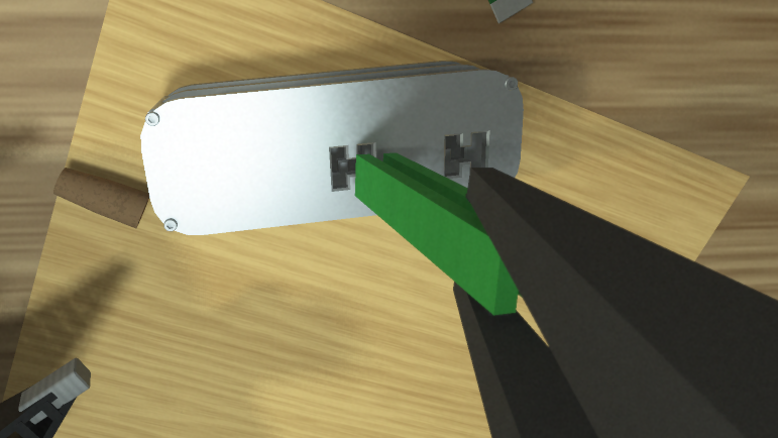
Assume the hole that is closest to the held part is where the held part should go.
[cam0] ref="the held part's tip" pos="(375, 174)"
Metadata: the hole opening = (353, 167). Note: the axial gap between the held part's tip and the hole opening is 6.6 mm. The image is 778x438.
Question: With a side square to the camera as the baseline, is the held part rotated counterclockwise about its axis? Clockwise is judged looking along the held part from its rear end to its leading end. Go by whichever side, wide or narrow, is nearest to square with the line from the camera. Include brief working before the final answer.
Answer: Across its leading end, its midline runs from (374, 194) to (376, 153)
Square to the camera, that would run from (363, 191) to (387, 156)
So it's rolled about 34° counterclockwise
So: yes
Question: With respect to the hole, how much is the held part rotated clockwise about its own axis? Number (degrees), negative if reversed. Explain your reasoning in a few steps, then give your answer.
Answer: Across its leading end, its midline runs from (374, 194) to (376, 153)
Matched to the hole, that would run from (376, 194) to (374, 153)
So it's rolled about 5° clockwise
So: 5
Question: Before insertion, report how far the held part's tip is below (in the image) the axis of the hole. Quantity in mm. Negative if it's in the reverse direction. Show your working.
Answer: Leading end at (375, 174), hole at (353, 167)
Gap along the axis ≈ 6.6 mm
Pushed straight in, it lands at (370, 168)
Its miss has a component of 1.9 px down in the image
Scale that way ≈ 2.71 px/mm
Offset = 1.9 / 2.71 = 0.7 mm
So: 0.7
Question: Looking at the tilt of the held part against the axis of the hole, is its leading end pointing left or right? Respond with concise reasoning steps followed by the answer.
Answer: Leading end at (375, 174)
50 mm back along its center line: (451, 224)
If it were straight, that would be at (427, 236)
The difference has a component of 23.2 px right
At about 3.95 px/mm, that's 23.2 / 3.95 = 5.9 mm
Its rear end leans asin(5.9 / 50) = 7° that way, so its leading end points left
So: left
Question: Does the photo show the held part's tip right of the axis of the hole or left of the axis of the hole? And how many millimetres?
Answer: 6.3 mm right
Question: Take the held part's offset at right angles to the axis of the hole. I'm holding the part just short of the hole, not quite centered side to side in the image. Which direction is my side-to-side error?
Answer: Rightward.
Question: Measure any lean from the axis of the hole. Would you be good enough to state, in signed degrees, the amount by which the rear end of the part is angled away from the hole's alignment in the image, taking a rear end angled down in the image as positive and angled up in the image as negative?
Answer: -3°
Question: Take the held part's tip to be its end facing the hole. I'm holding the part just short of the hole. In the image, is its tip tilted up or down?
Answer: Down
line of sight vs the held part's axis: 26°
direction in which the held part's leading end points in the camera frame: [-0.21, -0.24, 0.95]
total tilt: 8°
